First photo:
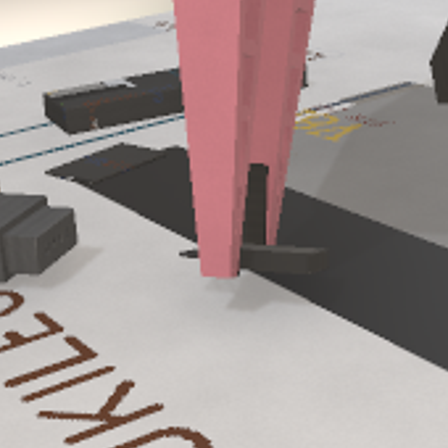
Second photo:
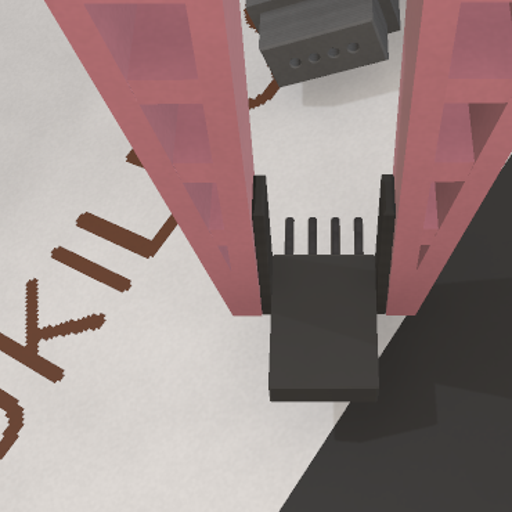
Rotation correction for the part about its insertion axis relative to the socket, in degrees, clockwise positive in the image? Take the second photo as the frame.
-19
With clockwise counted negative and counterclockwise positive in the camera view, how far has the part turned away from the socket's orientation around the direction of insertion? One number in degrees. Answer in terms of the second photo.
-19°
